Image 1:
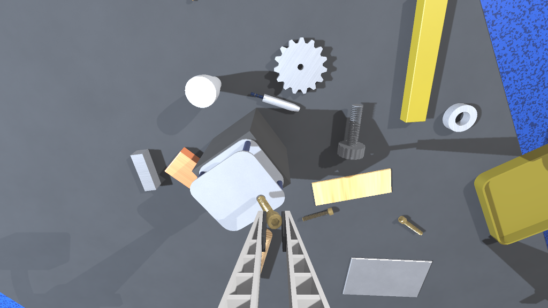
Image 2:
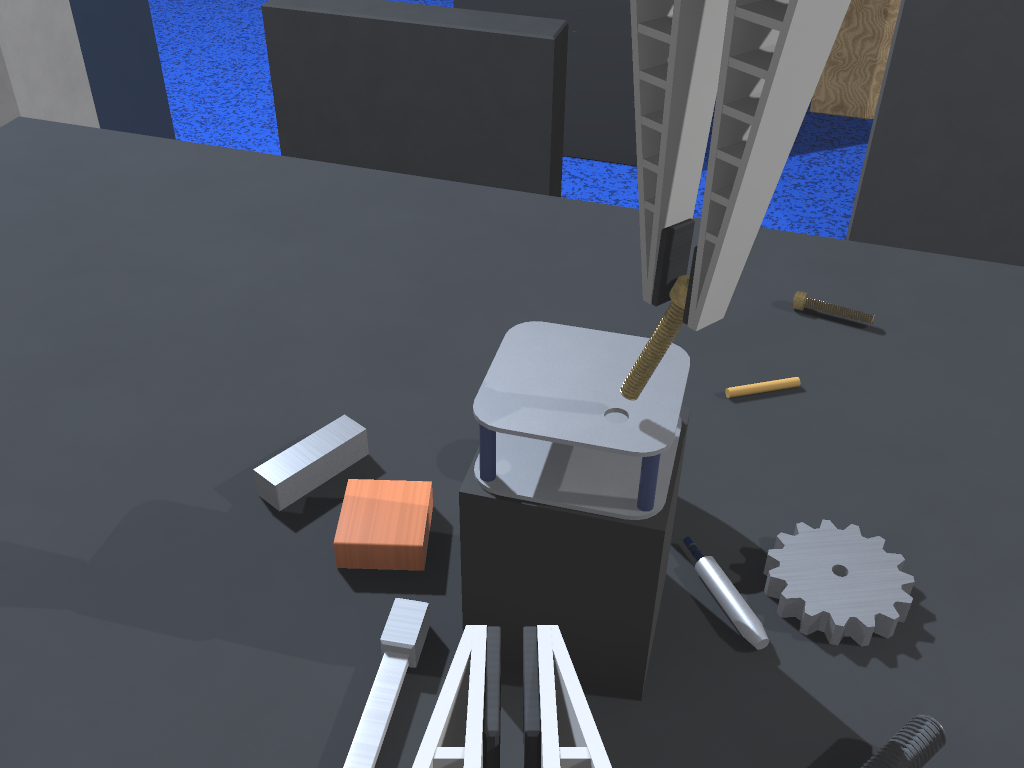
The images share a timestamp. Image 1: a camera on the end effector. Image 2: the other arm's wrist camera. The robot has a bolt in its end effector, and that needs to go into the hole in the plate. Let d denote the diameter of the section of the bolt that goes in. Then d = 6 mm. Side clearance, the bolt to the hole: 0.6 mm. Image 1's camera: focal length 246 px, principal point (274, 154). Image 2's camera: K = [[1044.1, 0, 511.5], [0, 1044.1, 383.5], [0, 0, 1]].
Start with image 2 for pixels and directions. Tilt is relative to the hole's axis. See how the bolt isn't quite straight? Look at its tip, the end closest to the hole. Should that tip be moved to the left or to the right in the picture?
Right
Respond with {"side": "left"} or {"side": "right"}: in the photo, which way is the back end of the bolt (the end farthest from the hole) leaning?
{"side": "right"}
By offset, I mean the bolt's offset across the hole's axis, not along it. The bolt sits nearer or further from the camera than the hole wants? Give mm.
Further, 2.4 mm.
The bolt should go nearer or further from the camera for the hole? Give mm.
Nearer, 2.4 mm.
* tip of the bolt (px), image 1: (261, 199)
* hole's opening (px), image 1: (260, 198)
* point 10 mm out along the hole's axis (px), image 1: (260, 206)
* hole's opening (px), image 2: (616, 415)
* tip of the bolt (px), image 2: (628, 393)
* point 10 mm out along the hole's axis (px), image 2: (619, 388)
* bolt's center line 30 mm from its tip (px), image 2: (675, 315)
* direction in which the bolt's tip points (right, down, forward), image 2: [-0.36, 0.72, 0.60]
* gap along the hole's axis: 6.5 mm
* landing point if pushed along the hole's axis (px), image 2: (626, 411)
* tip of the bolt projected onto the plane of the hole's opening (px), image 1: (261, 194)
